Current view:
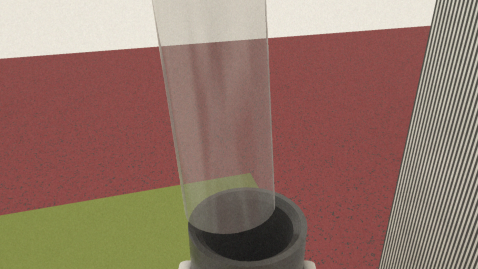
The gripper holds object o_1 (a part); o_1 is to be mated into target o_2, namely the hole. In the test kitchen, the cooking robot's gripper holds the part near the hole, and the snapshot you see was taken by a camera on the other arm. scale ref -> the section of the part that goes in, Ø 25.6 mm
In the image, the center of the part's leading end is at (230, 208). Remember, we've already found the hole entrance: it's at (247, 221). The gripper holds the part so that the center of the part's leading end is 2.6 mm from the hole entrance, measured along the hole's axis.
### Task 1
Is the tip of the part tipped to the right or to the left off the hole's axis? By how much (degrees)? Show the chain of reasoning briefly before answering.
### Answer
Tip at (230, 208)
50 mm back along its center line: (212, 26)
If it were straight, that would be at (227, 29)
The difference has a component of 15.6 px to the left
At about 4.4 px/mm, that's 15.6 / 4.4 = 3.5 mm
Its back end leans asin(3.5 / 50) = 4° that way, so its tip points to the right
So: 4° right

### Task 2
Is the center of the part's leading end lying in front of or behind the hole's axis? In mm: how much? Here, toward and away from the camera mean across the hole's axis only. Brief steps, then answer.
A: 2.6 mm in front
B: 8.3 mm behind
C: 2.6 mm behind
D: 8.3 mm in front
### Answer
Tip at (230, 208), hole at (247, 221)
Gap along the axis ≈ 2.6 mm
Pushed straight in, it lands at (230, 215)
Its miss has a component of 5.9 px away from the viewer
Scale that way ≈ 2.28 px/mm
Offset = 5.9 / 2.28 = 2.6 mm
So: C

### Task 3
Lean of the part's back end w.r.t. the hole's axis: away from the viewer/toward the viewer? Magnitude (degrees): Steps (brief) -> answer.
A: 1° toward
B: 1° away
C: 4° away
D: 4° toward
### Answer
Tip at (230, 208)
50 mm back along its center line: (212, 26)
If it were straight, that would be at (227, 29)
The difference has a component of 3.7 px away from the viewer
At about 0.94 px/mm, that's 3.7 / 0.94 = 3.9 mm
Its back end leans asin(3.9 / 50) = 4° that way, so its tip points toward the viewer
So: C

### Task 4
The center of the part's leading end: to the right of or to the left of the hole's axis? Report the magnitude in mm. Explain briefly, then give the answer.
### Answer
Tip at (230, 208), hole at (247, 221)
Gap along the axis ≈ 2.6 mm
Pushed straight in, it lands at (230, 215)
Its miss has a component of 17.0 px to the left
Scale that way ≈ 3.5 px/mm
Offset = 17.0 / 3.5 = 4.9 mm
So: 4.9 mm left

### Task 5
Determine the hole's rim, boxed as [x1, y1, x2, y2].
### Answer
[201, 194, 293, 255]

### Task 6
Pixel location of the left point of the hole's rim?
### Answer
(201, 222)

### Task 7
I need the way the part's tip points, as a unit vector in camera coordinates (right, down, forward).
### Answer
[0.07, 0.91, 0.40]
